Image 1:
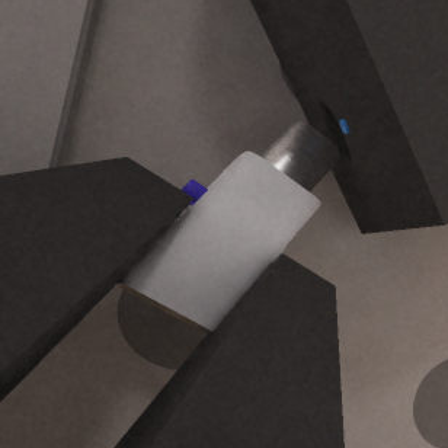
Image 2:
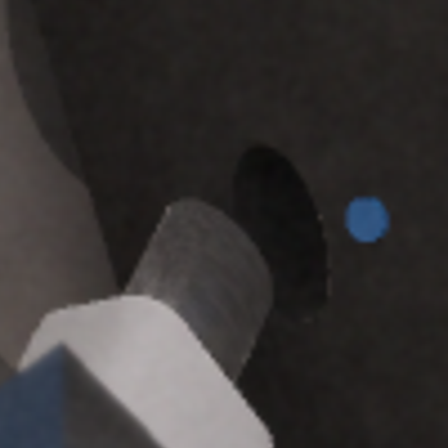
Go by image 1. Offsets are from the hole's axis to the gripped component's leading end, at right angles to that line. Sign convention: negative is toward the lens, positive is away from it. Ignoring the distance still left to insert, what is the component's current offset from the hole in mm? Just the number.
1.7
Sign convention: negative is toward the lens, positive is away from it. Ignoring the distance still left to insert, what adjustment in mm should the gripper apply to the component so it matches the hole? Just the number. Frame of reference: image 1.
-1.7
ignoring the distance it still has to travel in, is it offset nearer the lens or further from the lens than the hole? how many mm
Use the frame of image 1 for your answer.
further from the lens, 1.7 mm
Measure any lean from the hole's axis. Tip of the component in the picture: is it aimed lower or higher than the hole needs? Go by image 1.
higher
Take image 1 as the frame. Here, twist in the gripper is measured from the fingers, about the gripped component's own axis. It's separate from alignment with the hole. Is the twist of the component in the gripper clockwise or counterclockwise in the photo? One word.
clockwise
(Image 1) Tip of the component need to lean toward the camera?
Yes
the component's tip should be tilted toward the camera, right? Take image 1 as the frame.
yes
